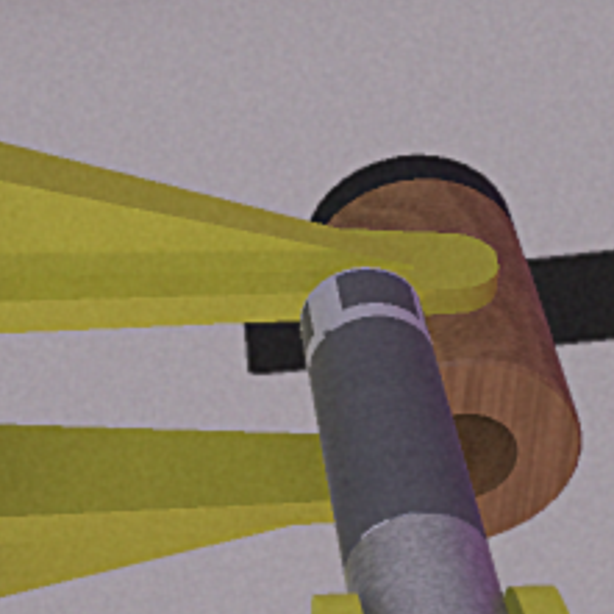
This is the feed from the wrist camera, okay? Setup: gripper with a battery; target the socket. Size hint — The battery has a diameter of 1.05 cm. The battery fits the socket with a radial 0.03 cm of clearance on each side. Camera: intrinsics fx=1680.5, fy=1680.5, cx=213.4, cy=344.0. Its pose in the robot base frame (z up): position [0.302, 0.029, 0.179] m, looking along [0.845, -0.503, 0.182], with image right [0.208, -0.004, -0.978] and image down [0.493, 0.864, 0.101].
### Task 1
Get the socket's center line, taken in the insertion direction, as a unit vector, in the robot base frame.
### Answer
[0.35, -0.93, 0.13]

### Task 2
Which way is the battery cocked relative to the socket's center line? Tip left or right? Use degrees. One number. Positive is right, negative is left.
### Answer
-1

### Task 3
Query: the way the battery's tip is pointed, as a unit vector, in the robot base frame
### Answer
[0.38, -0.91, 0.15]

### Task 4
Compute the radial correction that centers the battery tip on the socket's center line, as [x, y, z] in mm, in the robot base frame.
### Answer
[19.7, 6.6, -6.8]

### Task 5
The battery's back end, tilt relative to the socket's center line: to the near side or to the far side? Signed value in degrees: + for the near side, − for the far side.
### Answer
2

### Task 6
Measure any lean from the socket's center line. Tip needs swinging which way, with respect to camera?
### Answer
Toward the camera.

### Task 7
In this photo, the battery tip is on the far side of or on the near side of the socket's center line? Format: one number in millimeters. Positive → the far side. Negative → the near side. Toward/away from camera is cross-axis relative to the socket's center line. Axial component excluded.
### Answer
-21.0

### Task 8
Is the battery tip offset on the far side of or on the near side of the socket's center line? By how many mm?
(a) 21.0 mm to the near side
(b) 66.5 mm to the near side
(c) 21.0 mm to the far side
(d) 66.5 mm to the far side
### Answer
a
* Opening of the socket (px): [459, 458]
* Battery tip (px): [360, 315]
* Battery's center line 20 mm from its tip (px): [394, 466]
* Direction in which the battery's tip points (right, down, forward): [-0.06, -0.59, 0.81]
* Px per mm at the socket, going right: 10.7
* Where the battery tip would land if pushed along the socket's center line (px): [357, 298]
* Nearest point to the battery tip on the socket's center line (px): [463, 476]
